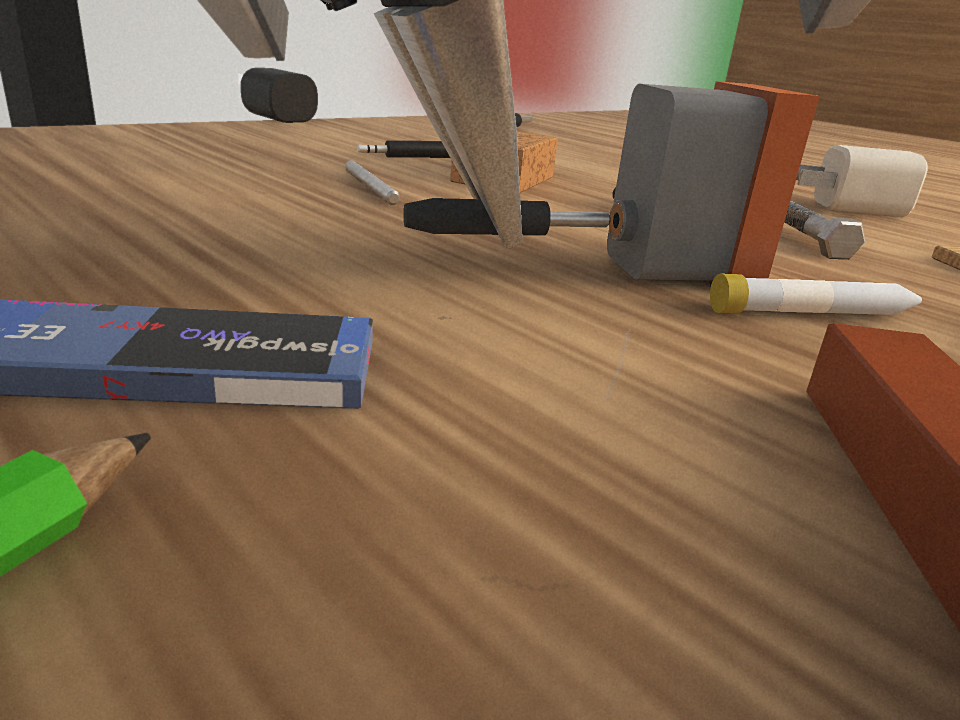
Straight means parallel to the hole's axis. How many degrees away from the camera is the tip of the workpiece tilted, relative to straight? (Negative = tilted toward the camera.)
2.6°
